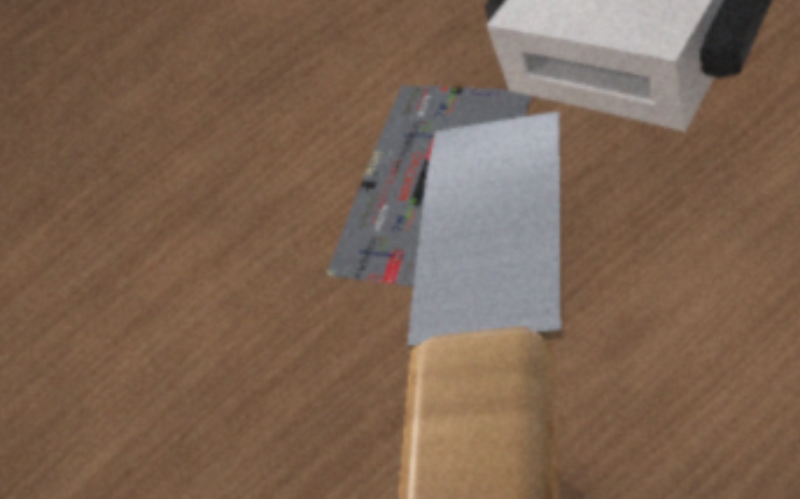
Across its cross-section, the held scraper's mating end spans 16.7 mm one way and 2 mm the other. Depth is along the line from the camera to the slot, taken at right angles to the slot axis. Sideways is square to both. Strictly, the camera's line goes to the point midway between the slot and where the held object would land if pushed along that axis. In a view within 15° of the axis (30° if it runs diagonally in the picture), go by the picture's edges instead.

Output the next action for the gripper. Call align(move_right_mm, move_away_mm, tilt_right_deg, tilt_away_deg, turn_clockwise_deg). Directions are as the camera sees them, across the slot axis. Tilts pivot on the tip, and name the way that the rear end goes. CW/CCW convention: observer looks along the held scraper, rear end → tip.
align(6.0, -3.7, -22, 18, 0)
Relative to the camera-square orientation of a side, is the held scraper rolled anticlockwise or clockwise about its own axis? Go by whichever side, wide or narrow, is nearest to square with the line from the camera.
Anticlockwise
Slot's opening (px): [584, 76]
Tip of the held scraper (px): [496, 124]
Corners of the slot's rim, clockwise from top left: [520, 53], [648, 79], [652, 102], [527, 75]
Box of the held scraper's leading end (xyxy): [435, 111, 559, 136]
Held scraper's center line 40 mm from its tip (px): [481, 408]
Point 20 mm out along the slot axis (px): [511, 188]
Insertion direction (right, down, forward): [0.45, -0.79, 0.42]
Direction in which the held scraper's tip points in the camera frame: [-0.02, -0.82, 0.57]
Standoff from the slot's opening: 11 mm
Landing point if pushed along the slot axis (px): [538, 65]
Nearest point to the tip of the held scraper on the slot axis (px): [544, 137]
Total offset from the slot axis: 7 mm
